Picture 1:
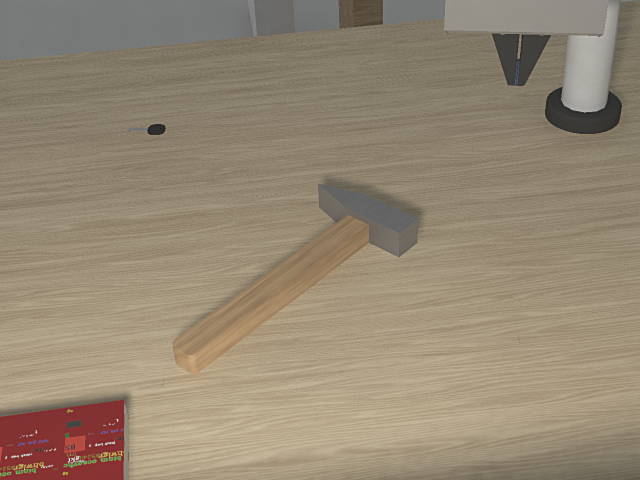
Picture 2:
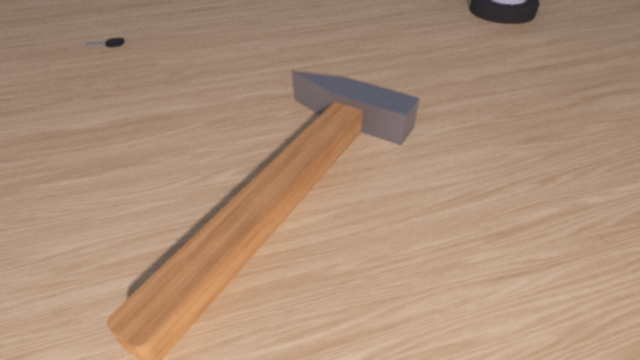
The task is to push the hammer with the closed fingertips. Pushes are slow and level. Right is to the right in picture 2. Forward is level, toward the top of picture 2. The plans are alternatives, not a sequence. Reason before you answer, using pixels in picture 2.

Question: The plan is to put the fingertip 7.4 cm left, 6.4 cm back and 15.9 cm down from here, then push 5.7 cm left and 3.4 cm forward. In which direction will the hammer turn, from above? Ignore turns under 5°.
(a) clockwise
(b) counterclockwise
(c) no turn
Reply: Center of mass: (351, 115)
Path: (432, 134) to (364, 113)
Looking along the push, its line passes 2.2 cm right of the center of mass.
Pushing on the right turns it counterclockwise.
Answer: b

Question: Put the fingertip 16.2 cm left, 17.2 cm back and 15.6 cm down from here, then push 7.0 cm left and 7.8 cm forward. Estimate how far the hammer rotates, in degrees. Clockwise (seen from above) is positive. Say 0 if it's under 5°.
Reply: Center of mass: (351, 115)
Path: (335, 226) to (247, 154)
Looking along the push, its line passes 9.7 cm left of the center of mass.
Pushing on the left turns it clockwise.
Answer: 34
